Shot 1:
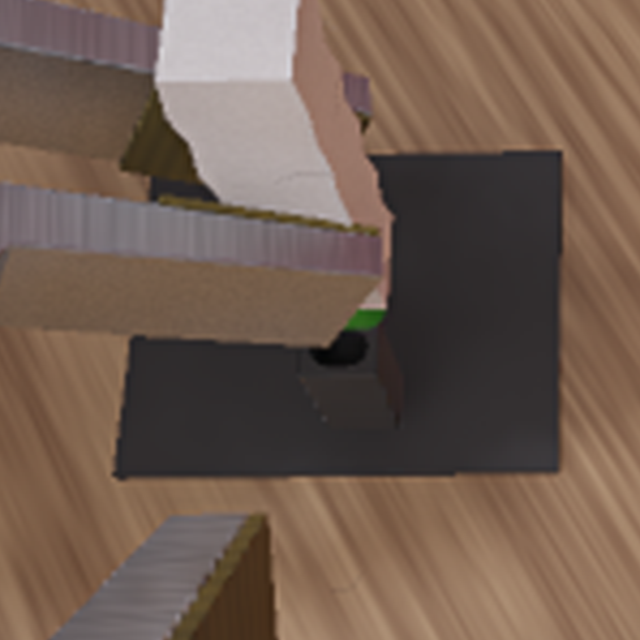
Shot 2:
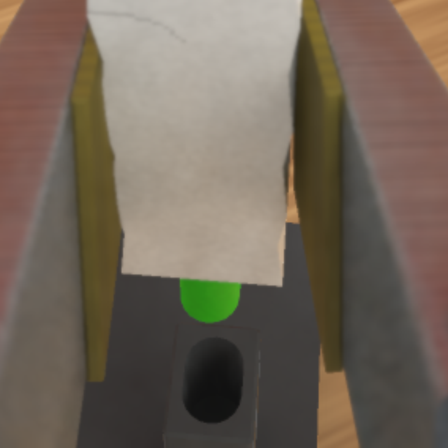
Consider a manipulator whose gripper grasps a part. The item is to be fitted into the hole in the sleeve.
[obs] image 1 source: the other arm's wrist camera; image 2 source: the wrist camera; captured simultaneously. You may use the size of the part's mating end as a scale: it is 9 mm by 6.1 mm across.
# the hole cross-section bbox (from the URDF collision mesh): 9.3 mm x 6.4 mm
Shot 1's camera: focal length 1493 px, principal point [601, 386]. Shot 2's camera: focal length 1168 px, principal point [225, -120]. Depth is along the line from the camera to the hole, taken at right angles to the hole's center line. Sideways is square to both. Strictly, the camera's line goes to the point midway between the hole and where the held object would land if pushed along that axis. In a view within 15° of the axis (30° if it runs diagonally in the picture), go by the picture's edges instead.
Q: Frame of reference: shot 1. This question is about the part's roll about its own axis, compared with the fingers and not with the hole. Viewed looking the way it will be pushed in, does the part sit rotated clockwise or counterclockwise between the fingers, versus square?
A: clockwise
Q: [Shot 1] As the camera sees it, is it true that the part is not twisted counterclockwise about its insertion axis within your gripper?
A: Yes
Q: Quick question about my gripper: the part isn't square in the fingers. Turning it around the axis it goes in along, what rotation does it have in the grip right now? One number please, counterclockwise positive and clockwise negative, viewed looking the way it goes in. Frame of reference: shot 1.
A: -7°
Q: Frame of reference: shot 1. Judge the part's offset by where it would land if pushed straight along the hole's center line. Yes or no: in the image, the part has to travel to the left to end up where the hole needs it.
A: Yes
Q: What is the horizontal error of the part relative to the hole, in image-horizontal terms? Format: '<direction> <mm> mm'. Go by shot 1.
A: right 4.6 mm
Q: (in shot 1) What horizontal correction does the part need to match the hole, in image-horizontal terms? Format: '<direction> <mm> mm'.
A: left 4.6 mm
